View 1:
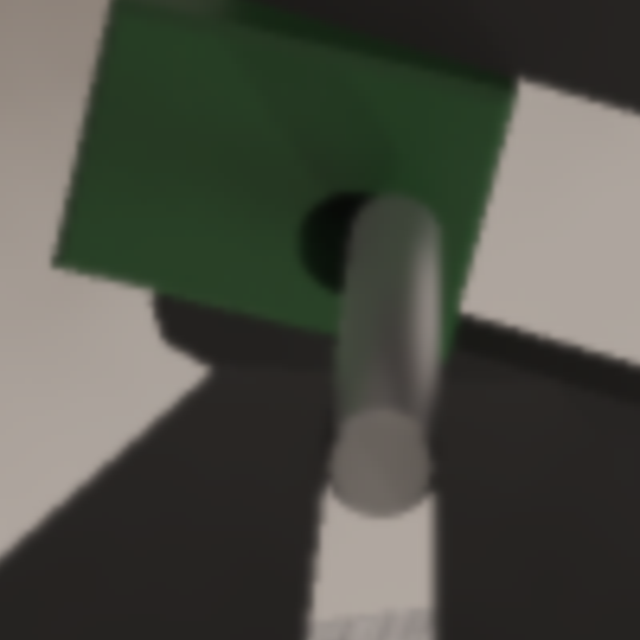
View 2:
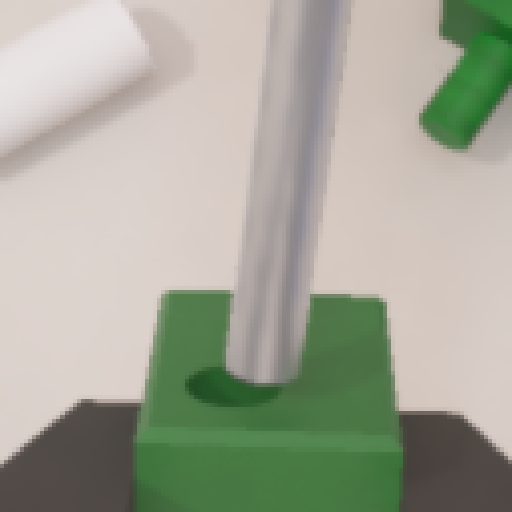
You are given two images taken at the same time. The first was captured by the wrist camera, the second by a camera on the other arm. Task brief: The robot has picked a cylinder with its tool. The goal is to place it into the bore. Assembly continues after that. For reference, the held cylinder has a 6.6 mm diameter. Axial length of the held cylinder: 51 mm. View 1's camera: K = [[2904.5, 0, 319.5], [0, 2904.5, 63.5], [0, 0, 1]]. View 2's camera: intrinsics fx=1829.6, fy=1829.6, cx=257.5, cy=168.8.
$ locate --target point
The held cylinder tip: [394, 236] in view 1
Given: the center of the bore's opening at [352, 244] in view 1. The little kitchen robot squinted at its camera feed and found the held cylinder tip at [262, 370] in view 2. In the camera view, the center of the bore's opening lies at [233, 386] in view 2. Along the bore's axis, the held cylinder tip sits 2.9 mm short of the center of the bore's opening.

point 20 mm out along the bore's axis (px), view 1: [340, 345]
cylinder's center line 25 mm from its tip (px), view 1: [388, 334]
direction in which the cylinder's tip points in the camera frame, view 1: [0.04, -0.20, 0.98]
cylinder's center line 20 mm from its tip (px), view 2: [291, 151]
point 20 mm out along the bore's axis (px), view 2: [238, 172]
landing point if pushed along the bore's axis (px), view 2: [261, 401]
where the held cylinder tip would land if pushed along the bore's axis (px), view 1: [396, 222]

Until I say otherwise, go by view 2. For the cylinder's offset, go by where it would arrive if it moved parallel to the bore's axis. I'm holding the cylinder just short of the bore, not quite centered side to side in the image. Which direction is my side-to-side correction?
Leftward.

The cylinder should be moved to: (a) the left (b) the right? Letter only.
a

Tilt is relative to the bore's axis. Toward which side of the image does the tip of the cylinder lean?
Left

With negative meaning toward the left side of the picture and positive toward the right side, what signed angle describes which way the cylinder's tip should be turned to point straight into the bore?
+5.3°

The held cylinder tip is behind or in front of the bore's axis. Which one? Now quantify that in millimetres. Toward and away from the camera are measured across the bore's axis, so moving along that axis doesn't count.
3 mm in front

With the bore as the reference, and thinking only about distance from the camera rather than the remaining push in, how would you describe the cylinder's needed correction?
Further from the camera

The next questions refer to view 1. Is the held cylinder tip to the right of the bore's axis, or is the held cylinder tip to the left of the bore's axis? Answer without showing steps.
right

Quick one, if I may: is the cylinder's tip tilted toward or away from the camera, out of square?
Away

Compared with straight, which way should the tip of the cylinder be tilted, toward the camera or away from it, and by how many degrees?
Toward the camera, 5.4°
